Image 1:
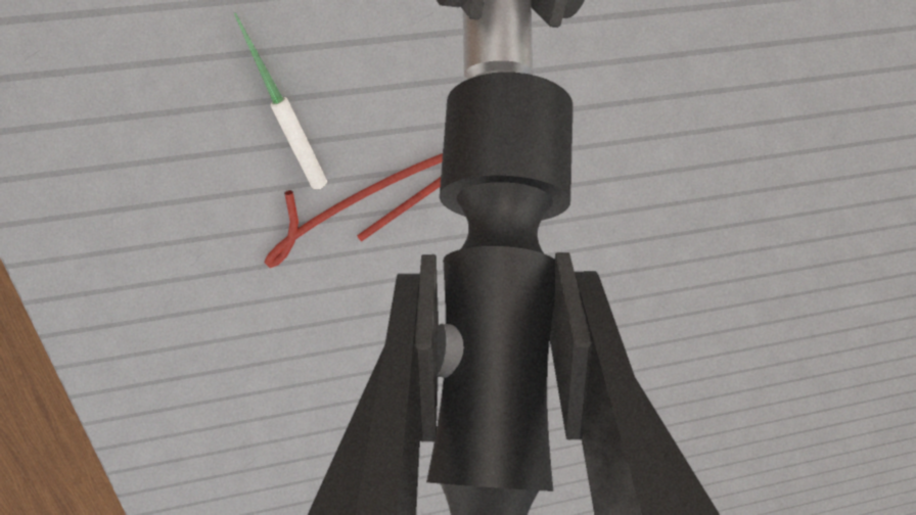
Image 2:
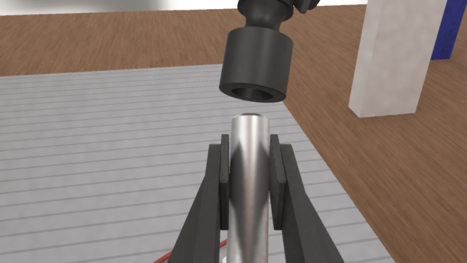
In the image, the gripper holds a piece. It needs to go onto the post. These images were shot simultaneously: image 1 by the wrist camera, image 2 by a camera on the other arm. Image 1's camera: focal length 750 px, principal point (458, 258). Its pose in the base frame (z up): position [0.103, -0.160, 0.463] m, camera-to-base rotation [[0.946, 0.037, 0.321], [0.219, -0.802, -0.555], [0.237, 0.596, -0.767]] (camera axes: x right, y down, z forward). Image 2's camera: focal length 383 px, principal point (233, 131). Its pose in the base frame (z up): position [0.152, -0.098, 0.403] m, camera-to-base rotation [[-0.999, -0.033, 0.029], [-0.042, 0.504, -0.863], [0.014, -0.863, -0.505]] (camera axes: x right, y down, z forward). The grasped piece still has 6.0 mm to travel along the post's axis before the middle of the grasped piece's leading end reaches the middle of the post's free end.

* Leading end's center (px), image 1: (509, 104)
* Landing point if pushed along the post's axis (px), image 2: (251, 112)

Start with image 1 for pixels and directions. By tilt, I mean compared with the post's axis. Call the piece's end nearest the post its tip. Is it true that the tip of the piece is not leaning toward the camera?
Yes

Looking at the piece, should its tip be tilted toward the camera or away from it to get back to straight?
toward
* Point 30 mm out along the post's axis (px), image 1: (501, 250)
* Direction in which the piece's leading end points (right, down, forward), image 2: [-0.16, 0.98, -0.14]
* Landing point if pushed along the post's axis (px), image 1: (508, 69)

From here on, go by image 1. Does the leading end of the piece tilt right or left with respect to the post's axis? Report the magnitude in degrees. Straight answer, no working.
Right, 3.9 degrees
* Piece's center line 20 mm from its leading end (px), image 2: (261, 33)
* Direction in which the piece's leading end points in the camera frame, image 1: [0.07, -0.96, 0.29]
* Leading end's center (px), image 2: (252, 94)
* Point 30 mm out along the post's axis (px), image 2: (252, 33)

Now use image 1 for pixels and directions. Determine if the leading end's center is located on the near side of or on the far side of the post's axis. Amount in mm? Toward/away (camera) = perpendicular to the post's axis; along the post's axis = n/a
Near side, 4.9 mm

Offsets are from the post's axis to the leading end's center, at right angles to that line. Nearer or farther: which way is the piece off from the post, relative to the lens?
Nearer
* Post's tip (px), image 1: (498, 80)
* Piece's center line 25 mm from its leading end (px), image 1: (502, 246)

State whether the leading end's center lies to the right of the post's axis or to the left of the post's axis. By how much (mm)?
Right, 1.8 mm

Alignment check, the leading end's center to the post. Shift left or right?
Left
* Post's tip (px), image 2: (250, 117)

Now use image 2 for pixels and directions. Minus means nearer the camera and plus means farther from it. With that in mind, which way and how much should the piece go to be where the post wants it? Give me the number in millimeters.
+5.2 mm
